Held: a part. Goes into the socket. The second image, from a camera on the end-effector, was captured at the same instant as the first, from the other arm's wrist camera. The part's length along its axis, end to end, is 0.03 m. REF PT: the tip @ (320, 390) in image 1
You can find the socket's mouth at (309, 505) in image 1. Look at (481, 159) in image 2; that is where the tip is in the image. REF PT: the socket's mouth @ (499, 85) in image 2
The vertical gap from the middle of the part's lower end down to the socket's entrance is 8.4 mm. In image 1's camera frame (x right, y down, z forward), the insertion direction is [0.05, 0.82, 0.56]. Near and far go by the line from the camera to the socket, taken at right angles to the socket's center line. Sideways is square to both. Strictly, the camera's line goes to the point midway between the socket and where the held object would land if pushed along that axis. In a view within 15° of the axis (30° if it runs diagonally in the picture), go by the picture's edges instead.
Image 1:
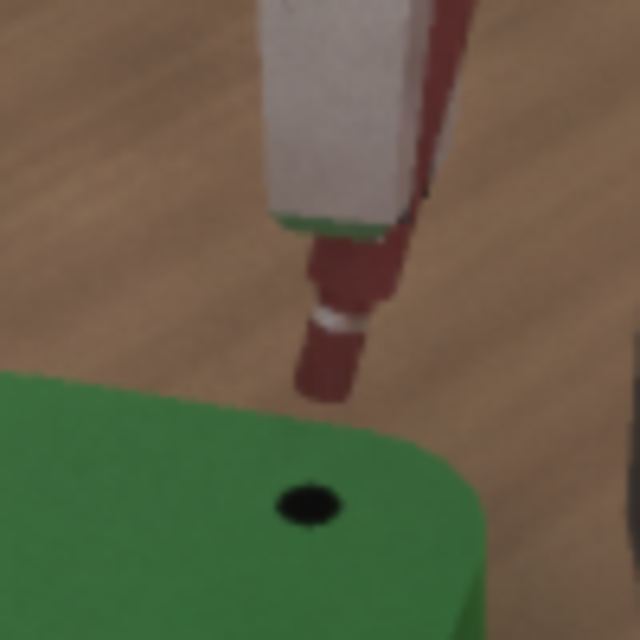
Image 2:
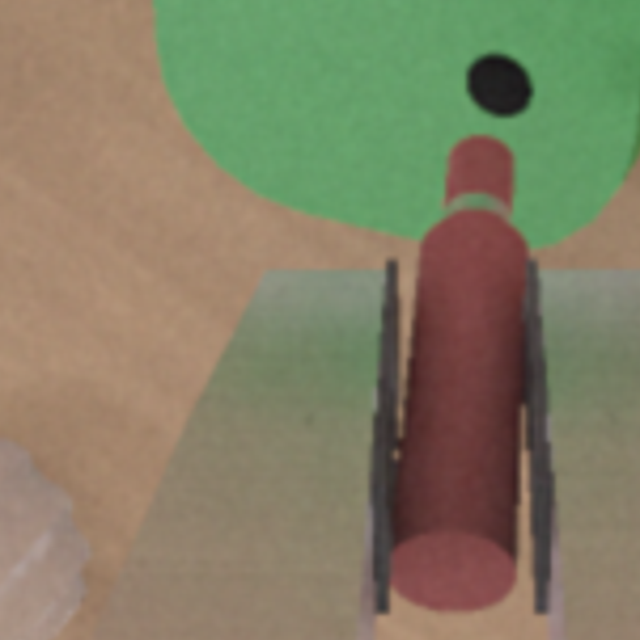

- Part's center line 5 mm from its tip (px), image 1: (339, 323)
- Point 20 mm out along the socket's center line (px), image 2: (375, 241)
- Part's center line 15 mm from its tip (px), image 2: (468, 346)
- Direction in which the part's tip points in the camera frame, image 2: [0.05, -0.66, 0.75]
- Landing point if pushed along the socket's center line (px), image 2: (527, 98)
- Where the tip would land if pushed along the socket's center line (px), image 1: (323, 489)
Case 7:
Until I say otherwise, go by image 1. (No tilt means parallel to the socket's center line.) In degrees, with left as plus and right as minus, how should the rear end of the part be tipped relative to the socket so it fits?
+16°
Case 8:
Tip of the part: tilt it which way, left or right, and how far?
16° to the right
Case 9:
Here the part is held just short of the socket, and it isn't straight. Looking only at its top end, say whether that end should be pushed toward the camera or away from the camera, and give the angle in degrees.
Toward the camera, 13°
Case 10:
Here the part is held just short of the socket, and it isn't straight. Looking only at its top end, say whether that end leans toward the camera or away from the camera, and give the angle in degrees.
Away from the camera, 13°
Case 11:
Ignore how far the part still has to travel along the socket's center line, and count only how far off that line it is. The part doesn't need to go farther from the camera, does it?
No, it doesn't.
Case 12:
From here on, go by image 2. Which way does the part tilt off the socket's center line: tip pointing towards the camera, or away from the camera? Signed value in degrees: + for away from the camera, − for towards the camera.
-1
